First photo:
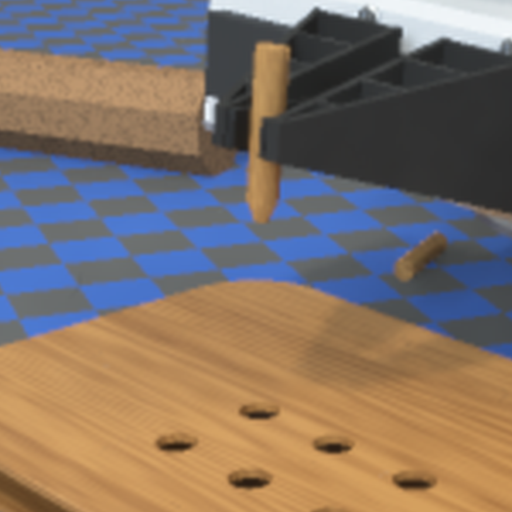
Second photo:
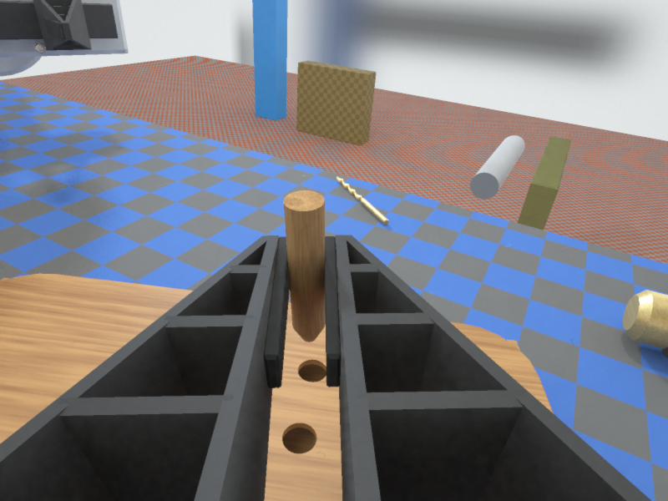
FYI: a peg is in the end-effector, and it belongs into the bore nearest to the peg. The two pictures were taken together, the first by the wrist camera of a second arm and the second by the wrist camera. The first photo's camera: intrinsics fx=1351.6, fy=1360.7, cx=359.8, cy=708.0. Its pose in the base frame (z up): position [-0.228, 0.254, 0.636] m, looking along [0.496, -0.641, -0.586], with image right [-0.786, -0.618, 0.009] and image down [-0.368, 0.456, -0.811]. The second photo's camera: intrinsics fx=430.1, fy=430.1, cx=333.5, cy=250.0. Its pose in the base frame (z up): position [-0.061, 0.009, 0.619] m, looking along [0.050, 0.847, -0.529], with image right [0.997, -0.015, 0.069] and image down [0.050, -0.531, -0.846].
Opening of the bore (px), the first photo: [259, 410]
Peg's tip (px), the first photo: [261, 221]
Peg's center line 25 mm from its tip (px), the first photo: [271, 70]
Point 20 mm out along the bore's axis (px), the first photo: [256, 309]
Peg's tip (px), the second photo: [309, 336]
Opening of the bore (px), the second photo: [299, 437]
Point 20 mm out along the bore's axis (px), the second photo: [302, 378]
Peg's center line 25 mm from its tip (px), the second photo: [304, 222]
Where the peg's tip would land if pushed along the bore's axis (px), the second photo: [303, 451]
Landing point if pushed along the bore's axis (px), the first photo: [267, 404]
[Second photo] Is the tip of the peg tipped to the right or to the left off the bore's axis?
Right
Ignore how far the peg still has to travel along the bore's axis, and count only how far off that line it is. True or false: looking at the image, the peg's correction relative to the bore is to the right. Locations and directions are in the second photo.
False
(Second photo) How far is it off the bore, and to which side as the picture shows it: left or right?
1 mm to the right
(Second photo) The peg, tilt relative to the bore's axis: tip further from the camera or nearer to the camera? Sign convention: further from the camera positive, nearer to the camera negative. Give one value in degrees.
4.9
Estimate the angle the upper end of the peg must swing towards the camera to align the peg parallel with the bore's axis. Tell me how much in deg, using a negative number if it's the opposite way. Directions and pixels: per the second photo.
-4.9
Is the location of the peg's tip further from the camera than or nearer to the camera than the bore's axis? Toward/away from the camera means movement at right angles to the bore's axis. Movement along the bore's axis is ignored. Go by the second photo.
Nearer
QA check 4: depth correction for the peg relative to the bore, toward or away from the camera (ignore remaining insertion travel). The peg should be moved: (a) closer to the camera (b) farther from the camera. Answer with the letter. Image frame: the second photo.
b
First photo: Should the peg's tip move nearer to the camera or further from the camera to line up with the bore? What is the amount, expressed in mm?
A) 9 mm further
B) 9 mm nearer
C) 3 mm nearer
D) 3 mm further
C
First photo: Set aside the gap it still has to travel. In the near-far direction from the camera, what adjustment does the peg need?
Move it nearer the camera.
